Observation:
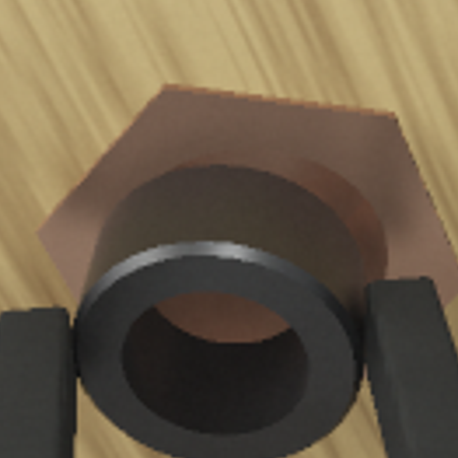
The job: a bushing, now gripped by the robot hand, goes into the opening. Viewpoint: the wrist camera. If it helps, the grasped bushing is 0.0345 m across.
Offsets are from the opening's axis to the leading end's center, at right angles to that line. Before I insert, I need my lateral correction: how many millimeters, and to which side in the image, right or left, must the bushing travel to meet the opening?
3.1 mm, right

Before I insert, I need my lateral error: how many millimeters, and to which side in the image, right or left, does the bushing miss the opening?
3.1 mm, left

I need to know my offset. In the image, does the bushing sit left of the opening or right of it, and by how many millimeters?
Left of it, 3.1 mm

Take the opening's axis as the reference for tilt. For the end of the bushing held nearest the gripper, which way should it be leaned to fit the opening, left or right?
right

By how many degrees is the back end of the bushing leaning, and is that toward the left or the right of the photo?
4°, toward the left.
